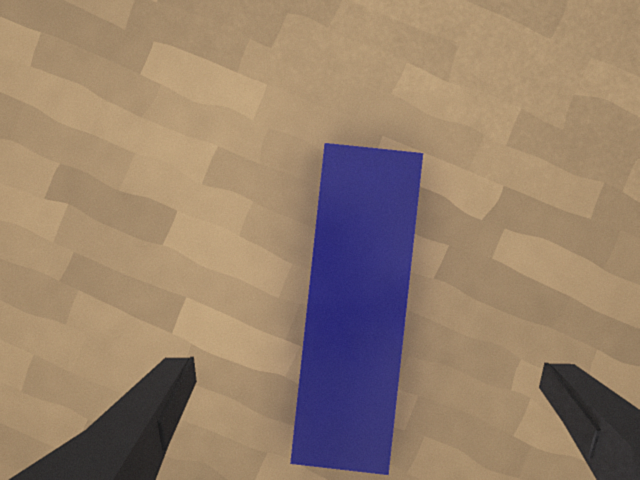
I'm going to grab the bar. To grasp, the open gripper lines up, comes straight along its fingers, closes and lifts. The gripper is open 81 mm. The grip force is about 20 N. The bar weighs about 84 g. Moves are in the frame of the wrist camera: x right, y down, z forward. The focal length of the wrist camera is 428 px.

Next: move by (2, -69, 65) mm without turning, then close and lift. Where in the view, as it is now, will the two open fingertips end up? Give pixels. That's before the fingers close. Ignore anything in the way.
(250, 140) and (460, 142)

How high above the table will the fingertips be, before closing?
30 mm

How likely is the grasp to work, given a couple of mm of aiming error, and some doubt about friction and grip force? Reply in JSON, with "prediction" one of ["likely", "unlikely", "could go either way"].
{"prediction": "unlikely"}

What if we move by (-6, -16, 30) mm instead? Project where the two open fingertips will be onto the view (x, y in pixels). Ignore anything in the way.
(204, 287) and (471, 291)

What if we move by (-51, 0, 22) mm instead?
(38, 346) and (320, 350)

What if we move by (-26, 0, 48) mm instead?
(161, 327) and (394, 330)

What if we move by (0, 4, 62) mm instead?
(243, 330) and (456, 334)

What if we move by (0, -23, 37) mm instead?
(229, 263) and (481, 266)
